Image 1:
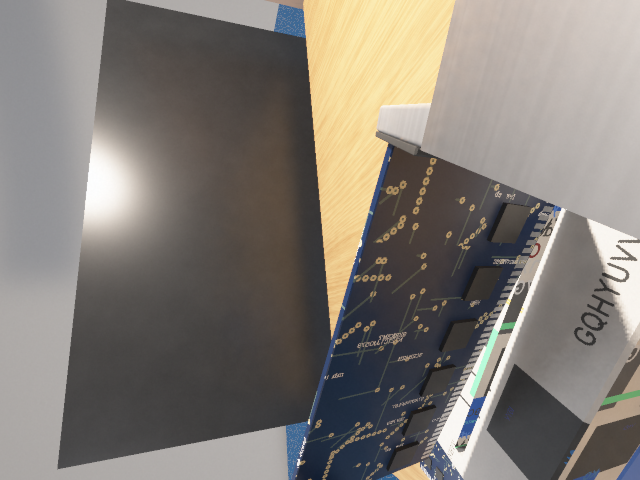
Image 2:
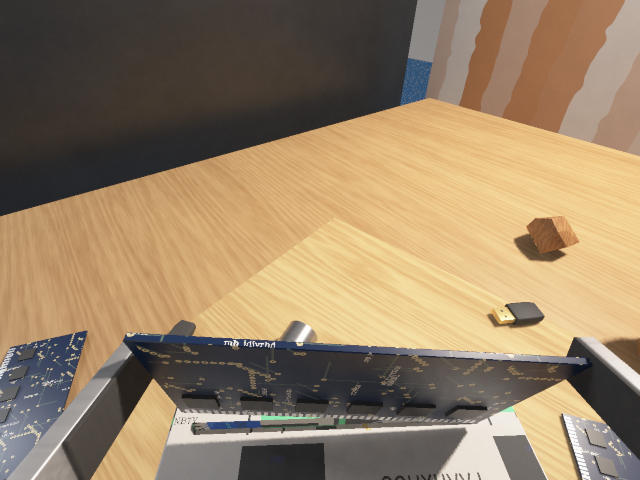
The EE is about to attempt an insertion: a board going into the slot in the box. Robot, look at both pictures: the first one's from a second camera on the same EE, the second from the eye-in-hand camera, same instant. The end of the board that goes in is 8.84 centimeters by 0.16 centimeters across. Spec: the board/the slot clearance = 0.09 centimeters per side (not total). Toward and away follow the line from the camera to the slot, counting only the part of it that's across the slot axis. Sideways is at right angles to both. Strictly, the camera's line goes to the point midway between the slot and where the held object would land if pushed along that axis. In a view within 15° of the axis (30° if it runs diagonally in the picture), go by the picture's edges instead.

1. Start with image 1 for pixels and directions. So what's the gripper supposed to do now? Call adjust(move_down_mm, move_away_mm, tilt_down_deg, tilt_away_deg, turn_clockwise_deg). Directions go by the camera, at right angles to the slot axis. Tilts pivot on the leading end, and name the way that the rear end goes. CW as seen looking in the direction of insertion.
adjust(-0.7, -0.1, -2, 10, -2)
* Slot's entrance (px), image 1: (502, 338)
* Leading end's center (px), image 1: (482, 343)
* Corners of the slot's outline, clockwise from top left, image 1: (559, 172), (574, 175), (462, 456), (455, 446)
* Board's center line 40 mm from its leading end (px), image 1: (358, 367)
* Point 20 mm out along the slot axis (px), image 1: (442, 346)
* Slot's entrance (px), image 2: (335, 423)
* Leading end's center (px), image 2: (334, 415)
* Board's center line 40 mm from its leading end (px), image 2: (362, 365)
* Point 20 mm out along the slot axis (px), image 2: (338, 394)
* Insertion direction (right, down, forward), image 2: [-0.01, 0.77, 0.64]
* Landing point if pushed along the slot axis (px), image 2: (333, 424)
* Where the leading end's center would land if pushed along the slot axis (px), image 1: (503, 341)
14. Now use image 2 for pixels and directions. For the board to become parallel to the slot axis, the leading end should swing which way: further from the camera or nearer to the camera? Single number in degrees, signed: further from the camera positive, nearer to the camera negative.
-7.1
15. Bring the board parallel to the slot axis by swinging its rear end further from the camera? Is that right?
Yes
